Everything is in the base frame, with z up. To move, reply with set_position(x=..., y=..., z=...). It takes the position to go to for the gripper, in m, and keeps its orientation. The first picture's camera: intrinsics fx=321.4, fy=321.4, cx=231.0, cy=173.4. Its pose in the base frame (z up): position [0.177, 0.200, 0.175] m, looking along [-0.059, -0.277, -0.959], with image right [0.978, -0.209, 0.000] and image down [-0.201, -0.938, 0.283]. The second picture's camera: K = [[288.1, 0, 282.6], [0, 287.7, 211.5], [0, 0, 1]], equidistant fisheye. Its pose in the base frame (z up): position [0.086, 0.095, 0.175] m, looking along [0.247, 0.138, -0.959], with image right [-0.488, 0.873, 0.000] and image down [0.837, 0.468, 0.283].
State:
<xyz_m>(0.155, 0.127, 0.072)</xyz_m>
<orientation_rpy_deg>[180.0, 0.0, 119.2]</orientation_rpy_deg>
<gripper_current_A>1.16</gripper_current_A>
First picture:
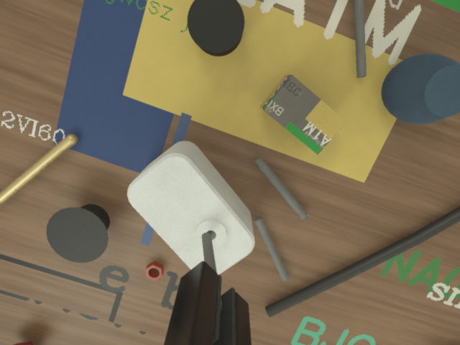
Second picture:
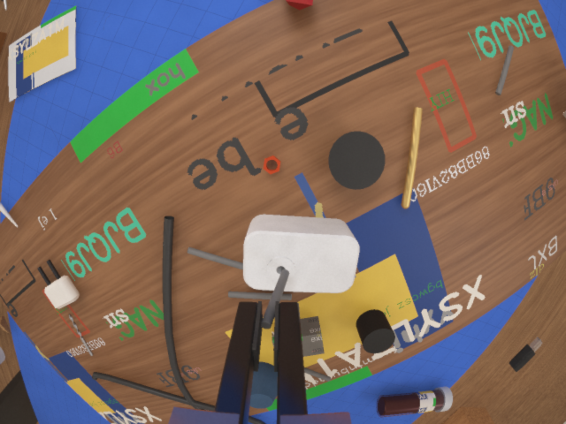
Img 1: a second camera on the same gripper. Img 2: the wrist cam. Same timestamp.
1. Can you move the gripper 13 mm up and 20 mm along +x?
set_position(x=0.175, y=0.127, z=0.085)
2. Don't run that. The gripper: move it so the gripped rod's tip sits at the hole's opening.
set_position(x=0.157, y=0.125, z=0.068)
